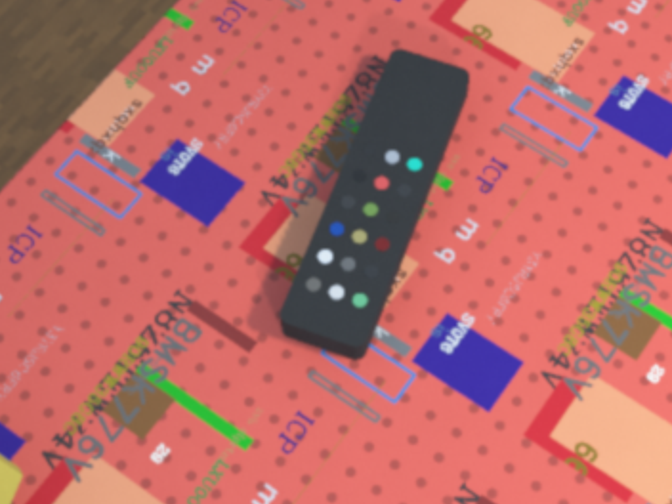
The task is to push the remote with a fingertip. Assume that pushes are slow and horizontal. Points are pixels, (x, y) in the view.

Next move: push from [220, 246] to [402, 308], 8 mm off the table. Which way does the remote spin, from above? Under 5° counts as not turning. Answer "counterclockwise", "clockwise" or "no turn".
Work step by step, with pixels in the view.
In the view, it goes mostly right.
The center of mass is at [378, 197].
The push's line passes below the center of mass.
Pushing right, below the center of mass, turns it counterclockwise.
Answer: counterclockwise
